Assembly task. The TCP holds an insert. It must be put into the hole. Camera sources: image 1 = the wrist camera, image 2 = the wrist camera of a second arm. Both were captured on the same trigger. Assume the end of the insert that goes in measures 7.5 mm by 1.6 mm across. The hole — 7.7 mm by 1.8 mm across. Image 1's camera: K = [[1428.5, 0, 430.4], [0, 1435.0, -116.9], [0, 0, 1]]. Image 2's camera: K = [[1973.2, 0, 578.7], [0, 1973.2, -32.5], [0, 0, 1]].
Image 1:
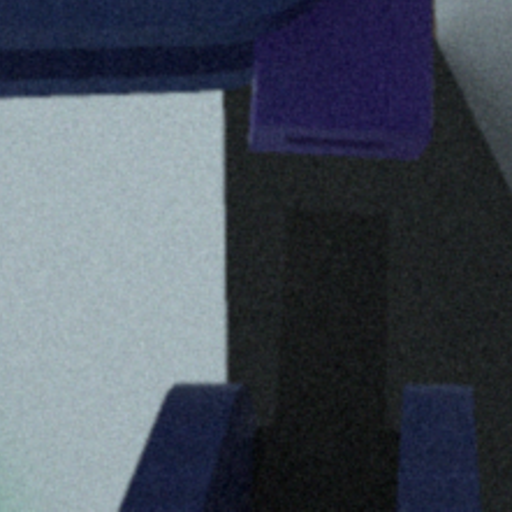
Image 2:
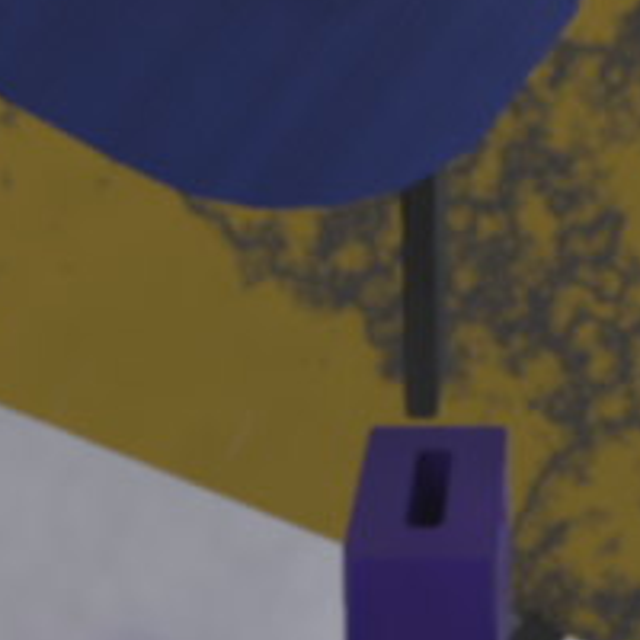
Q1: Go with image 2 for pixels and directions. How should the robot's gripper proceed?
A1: It's lined up and straight, so slide it straight in.
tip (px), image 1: (336, 213)
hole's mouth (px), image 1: (339, 142)
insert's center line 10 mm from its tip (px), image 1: (331, 359)
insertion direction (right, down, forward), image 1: [0.01, -0.90, 0.44]
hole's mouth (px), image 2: (429, 487)
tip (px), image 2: (426, 385)
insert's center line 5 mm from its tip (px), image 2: (425, 284)
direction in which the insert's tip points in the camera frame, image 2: [0.00, 0.97, 0.22]
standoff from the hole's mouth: 5.2 mm
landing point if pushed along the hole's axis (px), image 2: (428, 487)
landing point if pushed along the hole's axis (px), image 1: (339, 142)

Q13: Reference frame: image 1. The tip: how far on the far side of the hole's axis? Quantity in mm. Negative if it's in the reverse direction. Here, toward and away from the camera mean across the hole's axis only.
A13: 0.0

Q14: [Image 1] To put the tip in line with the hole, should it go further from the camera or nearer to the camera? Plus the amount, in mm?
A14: 0.0 mm
